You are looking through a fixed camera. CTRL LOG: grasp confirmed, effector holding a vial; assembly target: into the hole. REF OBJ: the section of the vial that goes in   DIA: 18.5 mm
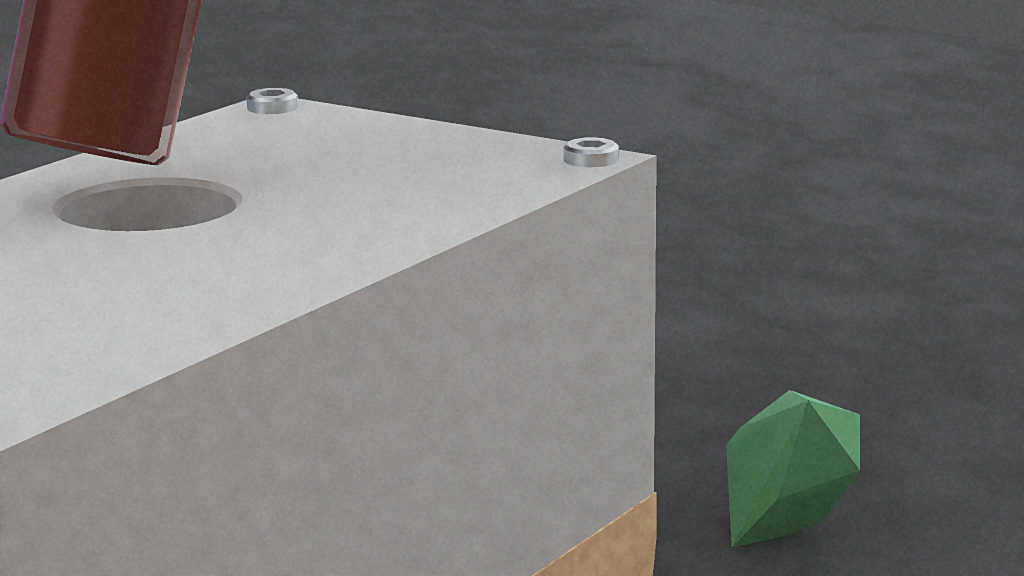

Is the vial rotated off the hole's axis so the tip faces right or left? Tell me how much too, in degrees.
Left, 15 deg
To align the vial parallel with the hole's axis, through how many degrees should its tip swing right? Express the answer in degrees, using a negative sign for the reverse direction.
+15
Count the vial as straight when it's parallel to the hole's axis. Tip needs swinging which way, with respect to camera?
Away from the camera.
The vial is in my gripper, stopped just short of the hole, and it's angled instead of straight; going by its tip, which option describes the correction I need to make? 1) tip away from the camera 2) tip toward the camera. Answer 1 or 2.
1
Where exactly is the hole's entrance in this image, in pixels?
[147, 203]
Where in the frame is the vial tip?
[83, 149]
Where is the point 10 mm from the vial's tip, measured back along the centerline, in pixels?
[101, 58]
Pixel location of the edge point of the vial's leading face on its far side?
[79, 145]
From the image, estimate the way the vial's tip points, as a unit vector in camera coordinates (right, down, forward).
[-0.21, 0.98, 0.06]
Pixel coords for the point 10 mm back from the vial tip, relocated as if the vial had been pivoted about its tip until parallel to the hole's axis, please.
[76, 58]
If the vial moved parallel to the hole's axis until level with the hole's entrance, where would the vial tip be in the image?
[87, 204]
